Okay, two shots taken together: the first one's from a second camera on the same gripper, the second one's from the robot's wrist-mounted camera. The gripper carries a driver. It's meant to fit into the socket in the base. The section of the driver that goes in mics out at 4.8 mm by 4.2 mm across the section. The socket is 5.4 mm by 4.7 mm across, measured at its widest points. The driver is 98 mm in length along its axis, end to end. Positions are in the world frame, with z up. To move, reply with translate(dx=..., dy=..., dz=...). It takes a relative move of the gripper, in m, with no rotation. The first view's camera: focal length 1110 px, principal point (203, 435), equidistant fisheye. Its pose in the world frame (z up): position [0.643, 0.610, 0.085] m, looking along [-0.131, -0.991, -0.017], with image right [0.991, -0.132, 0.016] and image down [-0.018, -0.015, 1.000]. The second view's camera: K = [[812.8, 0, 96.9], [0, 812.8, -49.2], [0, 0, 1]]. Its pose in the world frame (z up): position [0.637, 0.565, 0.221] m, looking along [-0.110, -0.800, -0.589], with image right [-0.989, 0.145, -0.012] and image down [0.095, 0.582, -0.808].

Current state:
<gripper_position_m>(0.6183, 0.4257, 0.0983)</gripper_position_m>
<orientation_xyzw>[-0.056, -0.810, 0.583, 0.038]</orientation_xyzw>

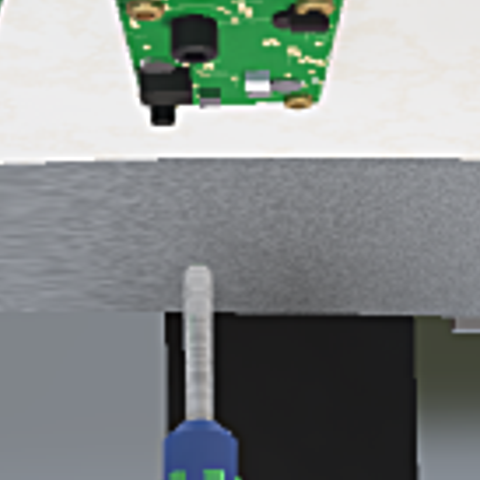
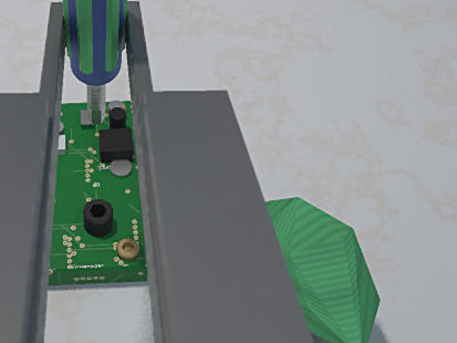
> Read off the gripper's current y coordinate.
0.4257 m

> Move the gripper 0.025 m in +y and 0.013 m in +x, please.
translate(dx=0.0130, dy=0.0250, dz=0.0000)
